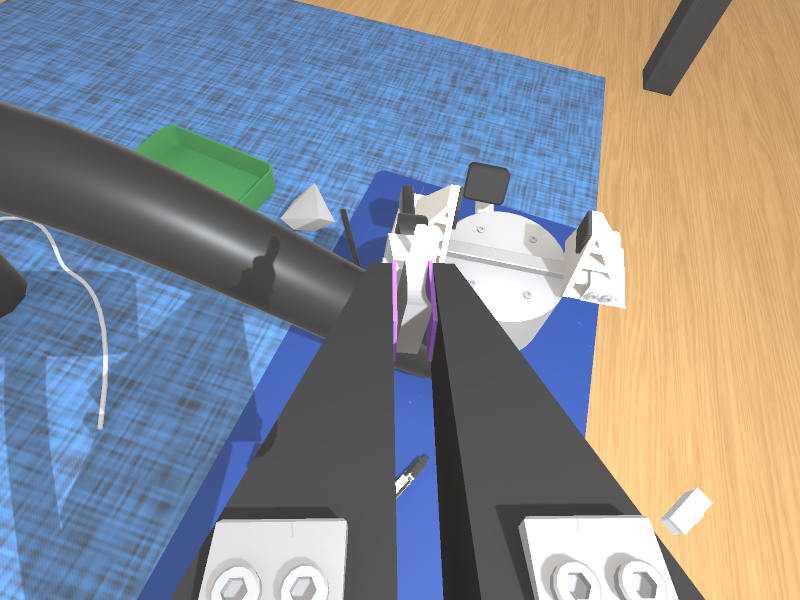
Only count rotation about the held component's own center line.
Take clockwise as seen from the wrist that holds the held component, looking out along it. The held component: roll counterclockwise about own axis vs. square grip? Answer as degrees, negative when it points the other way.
-8

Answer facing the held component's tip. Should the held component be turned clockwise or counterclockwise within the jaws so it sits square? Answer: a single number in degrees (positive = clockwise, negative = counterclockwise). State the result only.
8
